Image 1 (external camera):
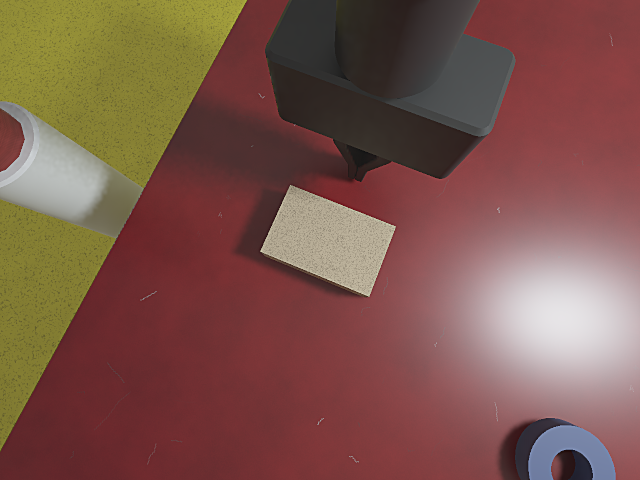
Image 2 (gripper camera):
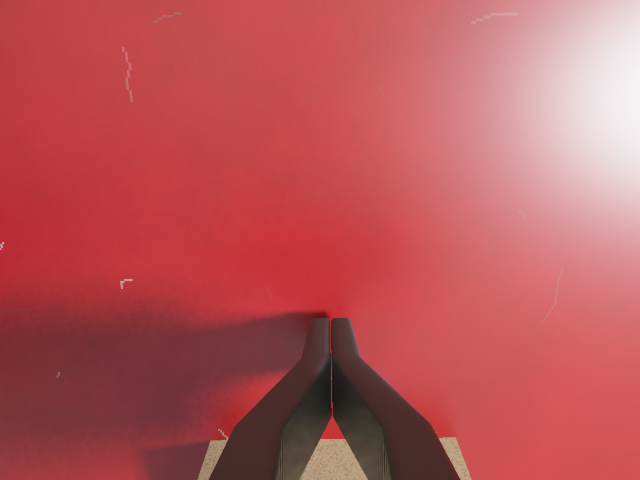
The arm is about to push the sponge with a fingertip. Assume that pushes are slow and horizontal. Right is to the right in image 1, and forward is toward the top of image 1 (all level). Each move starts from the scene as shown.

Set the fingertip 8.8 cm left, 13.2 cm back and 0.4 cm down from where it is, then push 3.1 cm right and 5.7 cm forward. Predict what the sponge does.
It slides, and turns clockwise by about 20° (seen from above).

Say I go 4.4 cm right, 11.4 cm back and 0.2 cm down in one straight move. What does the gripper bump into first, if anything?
The sponge

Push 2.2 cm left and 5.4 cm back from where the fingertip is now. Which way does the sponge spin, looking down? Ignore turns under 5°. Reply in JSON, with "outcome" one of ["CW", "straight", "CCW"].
{"outcome": "straight"}

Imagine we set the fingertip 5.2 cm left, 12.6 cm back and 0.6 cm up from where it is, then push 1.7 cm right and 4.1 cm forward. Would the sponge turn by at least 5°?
No

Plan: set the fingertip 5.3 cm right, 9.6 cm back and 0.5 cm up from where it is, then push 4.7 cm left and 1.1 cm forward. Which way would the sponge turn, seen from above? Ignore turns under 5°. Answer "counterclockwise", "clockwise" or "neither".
neither

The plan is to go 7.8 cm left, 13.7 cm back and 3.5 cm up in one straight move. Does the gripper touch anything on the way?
Yes

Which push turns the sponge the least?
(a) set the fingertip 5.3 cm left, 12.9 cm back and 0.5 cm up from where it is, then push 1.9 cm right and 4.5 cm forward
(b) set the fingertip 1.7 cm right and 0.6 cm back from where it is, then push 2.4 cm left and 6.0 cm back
(a)

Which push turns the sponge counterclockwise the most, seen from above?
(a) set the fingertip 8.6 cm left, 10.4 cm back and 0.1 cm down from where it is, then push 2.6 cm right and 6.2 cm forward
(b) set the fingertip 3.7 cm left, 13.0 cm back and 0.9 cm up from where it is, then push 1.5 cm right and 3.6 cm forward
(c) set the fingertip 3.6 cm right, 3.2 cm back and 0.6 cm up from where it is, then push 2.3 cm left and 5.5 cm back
(b)

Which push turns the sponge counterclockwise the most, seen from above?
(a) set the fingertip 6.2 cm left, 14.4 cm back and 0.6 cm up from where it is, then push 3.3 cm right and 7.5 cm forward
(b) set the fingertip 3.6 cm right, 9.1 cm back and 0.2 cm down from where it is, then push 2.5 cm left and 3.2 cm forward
(b)

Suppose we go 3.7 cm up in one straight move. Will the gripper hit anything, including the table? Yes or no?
No
